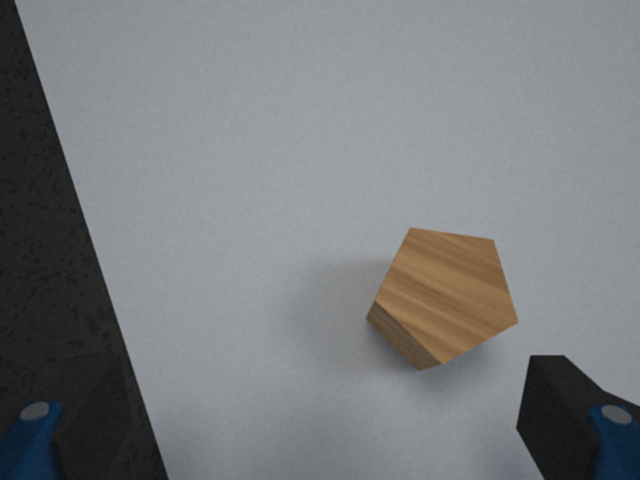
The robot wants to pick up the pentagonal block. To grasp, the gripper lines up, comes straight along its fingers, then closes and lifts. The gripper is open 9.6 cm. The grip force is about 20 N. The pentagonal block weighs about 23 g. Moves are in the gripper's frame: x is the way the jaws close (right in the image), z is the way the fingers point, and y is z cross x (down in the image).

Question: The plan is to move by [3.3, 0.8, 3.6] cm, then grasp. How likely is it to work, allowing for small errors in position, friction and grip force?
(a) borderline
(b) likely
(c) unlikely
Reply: b

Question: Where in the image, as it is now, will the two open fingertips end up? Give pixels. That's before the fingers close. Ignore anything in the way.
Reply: [278, 337] and [575, 339]

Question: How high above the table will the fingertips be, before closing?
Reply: 1.6 cm

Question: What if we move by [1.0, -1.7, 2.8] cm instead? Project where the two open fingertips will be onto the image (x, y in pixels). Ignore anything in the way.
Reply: [192, 279] and [524, 280]

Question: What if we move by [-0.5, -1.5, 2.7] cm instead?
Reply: [140, 287] and [472, 288]

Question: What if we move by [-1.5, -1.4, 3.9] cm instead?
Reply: [124, 273] and [430, 273]

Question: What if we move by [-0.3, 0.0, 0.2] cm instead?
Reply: [119, 385] and [506, 387]

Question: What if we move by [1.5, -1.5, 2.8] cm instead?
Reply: [208, 285] and [541, 286]
